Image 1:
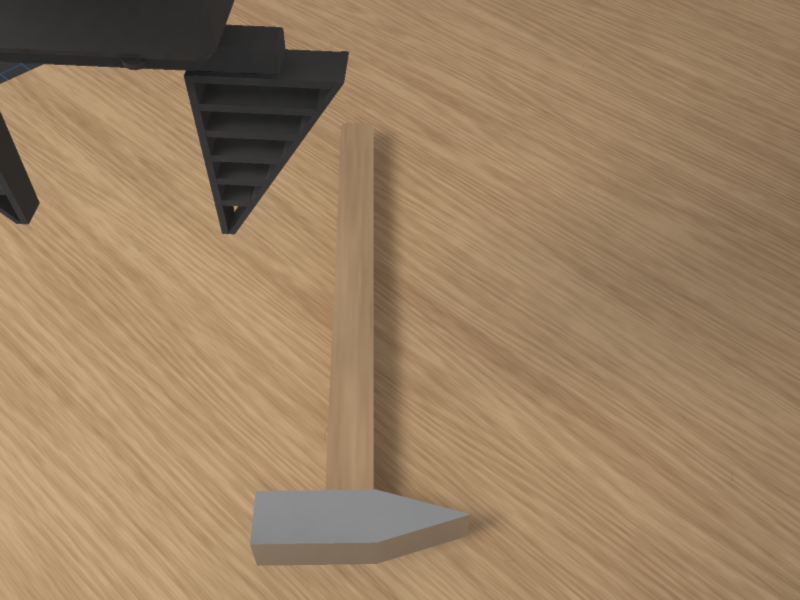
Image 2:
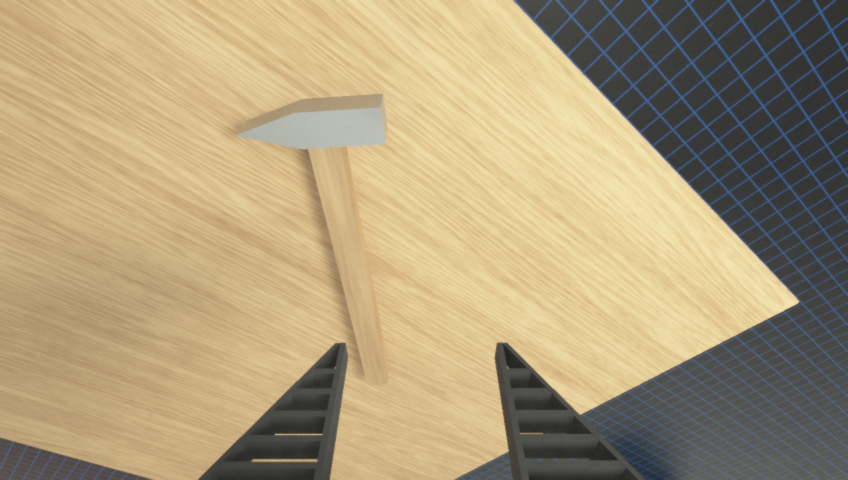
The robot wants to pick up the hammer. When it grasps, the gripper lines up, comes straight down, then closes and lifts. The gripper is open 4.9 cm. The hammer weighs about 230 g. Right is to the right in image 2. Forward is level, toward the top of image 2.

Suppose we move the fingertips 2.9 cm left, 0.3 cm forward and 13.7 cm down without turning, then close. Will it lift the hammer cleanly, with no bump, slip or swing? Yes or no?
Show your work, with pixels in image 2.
Open fingertips: (328, 152) and (413, 152)
Their height above the table: 0.7 cm
Way in: a finger hits the hammer at (325, 152).
Answer: No
